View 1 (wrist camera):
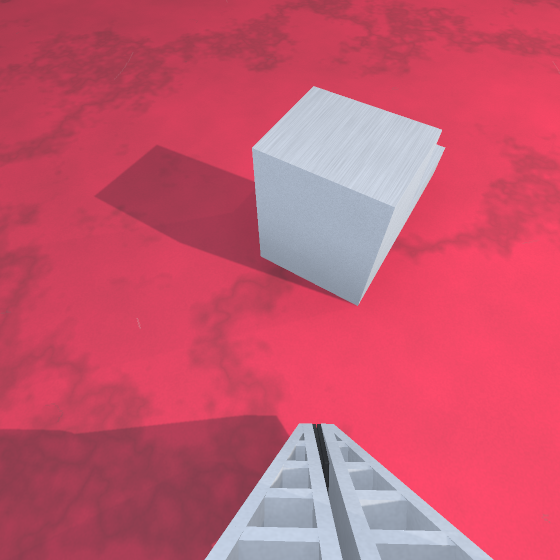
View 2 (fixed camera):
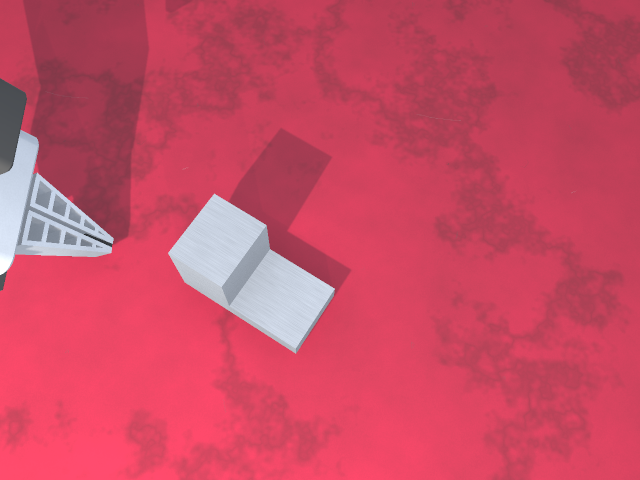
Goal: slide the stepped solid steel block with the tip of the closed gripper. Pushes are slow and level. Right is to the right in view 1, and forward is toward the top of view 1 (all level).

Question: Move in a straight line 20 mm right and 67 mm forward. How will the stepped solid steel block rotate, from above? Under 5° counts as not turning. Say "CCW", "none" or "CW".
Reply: CCW

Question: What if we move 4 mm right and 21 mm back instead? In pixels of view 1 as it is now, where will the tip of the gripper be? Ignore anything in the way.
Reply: [336, 537]

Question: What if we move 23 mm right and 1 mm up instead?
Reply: [394, 449]

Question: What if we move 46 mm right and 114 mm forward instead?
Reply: [403, 178]
